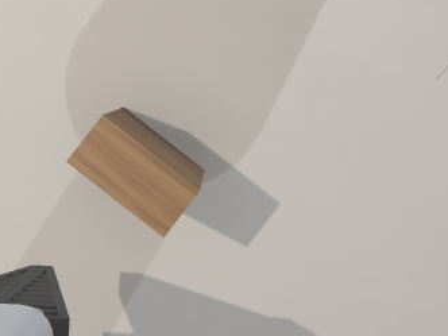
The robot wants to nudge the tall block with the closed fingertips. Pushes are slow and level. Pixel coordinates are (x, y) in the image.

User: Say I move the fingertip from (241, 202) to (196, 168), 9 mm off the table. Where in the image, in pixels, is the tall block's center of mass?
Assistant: (141, 166)

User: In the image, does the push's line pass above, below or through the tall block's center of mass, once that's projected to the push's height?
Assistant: Above it

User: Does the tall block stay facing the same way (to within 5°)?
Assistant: No
